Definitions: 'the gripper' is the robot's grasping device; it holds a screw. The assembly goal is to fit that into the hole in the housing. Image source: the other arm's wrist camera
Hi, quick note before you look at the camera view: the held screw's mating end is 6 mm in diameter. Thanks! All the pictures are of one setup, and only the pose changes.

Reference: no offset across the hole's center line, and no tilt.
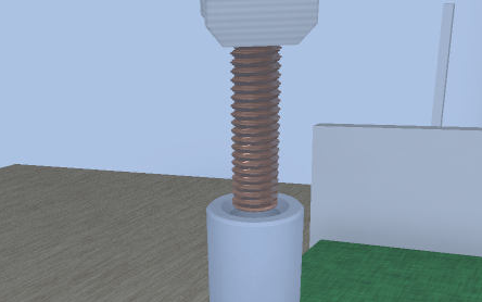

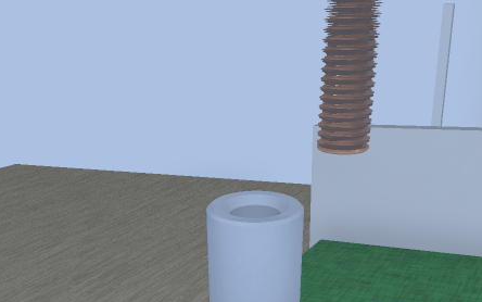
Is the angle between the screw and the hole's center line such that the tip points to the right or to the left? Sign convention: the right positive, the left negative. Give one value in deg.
0

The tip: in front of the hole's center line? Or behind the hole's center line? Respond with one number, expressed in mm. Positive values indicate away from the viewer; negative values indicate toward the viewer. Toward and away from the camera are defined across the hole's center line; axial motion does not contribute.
-4.8
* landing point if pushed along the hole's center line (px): x=337, y=220
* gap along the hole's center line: 8.6 mm

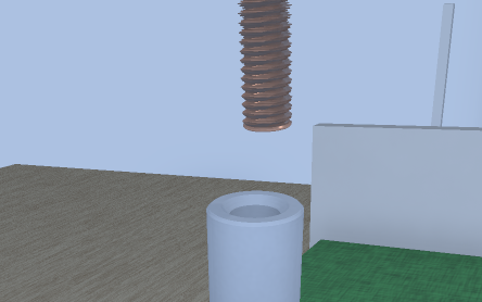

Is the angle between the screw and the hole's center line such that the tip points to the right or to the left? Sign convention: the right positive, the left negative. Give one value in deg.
2

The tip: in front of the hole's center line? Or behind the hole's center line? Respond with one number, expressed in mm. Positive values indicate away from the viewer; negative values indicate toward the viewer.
-0.7
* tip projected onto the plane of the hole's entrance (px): x=266, y=207
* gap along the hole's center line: 10.1 mm

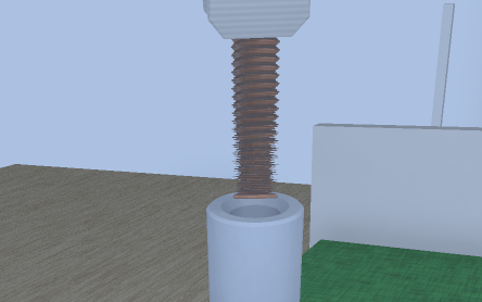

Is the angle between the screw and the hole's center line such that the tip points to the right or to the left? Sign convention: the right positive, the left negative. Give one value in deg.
0

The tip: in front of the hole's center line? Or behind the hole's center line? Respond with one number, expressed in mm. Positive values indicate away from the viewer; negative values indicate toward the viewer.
0.0
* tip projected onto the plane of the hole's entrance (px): x=255, y=205
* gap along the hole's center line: 1.0 mm

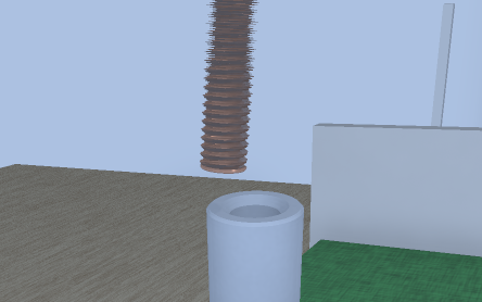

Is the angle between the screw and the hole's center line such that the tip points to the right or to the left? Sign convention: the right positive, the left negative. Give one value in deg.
-5

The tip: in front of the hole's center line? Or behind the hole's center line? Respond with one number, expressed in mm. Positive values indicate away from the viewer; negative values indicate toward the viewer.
-0.4
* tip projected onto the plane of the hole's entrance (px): x=223, y=207
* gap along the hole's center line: 5.0 mm

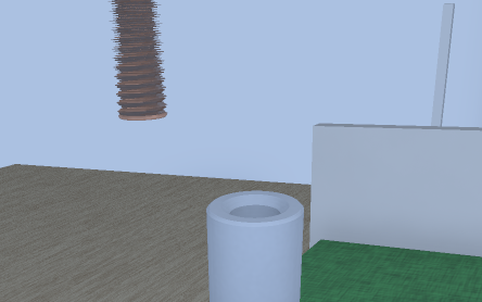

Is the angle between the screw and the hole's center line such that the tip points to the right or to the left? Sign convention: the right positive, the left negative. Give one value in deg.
0

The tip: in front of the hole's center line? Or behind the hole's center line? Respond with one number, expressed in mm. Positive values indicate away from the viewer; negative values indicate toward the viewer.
-0.3
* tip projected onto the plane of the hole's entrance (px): x=150, y=210
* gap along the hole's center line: 11.6 mm

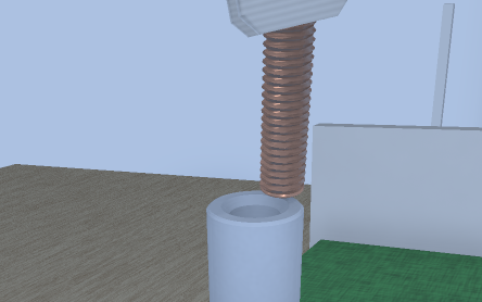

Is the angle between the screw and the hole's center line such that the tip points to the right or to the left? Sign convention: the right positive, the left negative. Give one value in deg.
-1

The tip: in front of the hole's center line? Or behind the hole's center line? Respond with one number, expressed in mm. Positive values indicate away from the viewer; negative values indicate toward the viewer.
3.4
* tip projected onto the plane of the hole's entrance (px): x=281, y=196
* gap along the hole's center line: 1.2 mm
